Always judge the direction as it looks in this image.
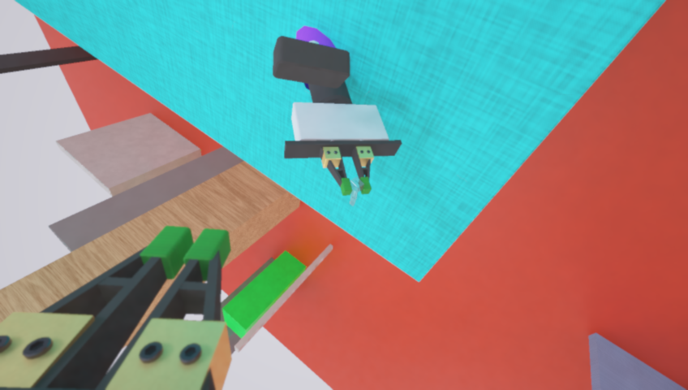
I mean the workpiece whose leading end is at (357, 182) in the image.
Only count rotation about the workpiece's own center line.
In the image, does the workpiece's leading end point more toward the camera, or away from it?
toward
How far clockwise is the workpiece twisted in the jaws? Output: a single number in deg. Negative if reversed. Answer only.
-25
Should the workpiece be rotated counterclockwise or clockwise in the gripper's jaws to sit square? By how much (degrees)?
clockwise, 25°
